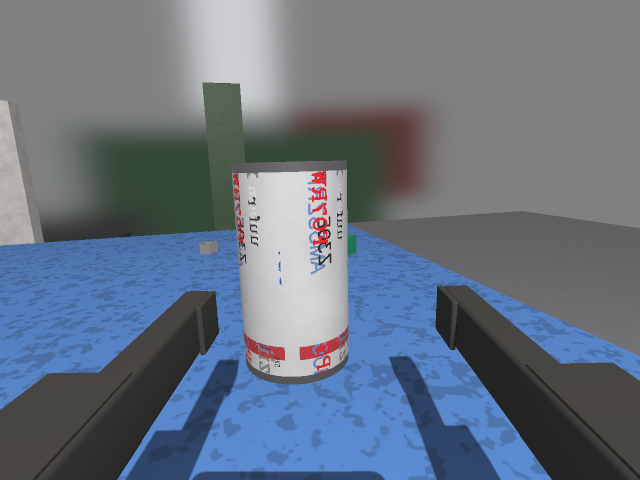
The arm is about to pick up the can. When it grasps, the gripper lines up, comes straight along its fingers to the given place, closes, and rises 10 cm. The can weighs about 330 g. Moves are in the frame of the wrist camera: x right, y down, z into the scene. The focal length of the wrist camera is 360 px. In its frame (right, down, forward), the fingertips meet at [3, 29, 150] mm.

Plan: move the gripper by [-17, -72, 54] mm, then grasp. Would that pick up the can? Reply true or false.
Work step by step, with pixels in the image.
Open fingertips: [213, 166] and [374, 161]
Their height above the table: 121 mm
Way in: clear.
The fingers overlap it by 27 mm from their tips.
Width at the pads: 64 mm
Once gripped, the pads press on it about 10° from head-on.
Weight: about 330 g
Center of mass: [293, 263]
The pads can hold that.
Answer: true

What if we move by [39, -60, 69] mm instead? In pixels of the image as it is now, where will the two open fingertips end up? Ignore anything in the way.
[313, 191] and [463, 187]

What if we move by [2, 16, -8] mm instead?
[217, 356] and [447, 351]
